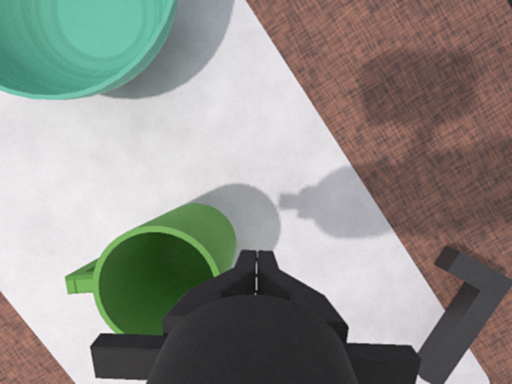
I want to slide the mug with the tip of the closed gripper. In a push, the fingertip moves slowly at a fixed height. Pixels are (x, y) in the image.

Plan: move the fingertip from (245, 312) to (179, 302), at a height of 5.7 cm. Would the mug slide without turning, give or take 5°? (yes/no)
no
